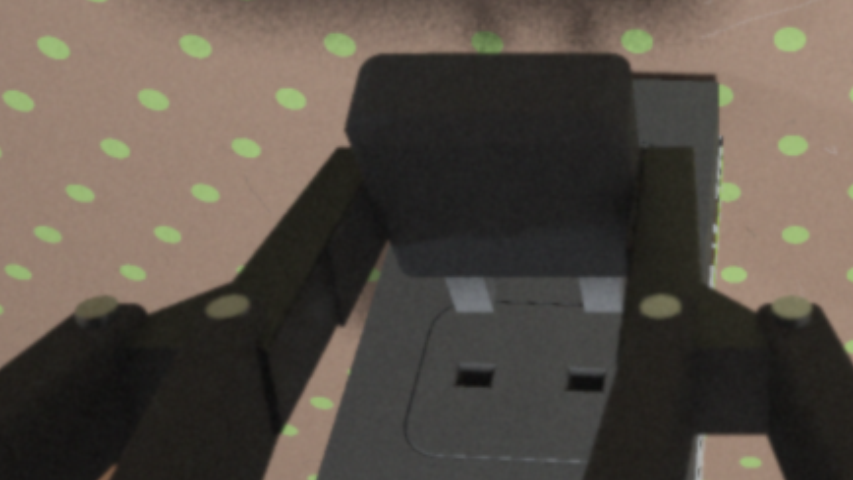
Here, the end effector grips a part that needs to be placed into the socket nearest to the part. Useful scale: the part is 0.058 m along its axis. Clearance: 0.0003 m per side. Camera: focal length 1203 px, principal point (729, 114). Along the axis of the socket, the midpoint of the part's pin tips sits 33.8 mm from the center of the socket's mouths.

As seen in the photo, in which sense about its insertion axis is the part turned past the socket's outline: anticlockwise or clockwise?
anticlockwise

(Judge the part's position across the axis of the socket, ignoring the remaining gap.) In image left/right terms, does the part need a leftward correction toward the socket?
Yes

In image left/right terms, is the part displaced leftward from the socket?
No

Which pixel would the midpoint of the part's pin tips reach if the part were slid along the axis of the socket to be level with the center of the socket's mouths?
(560, 407)

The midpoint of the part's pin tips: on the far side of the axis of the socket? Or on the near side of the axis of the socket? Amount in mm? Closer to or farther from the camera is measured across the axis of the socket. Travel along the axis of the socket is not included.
near side, 8.2 mm

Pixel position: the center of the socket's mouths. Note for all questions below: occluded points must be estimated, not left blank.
(530, 377)

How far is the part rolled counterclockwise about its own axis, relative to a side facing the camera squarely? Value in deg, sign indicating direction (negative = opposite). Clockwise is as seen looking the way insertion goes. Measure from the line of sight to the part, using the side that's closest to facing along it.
-17

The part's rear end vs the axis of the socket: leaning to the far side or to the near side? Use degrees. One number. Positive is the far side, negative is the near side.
-6

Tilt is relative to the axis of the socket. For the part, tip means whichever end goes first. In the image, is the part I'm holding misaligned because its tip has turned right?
Yes

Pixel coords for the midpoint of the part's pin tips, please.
(540, 303)

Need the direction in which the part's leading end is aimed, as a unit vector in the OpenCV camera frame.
[0.00, 0.63, 0.78]

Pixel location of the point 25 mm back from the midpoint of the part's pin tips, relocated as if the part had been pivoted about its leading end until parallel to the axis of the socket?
(523, 209)
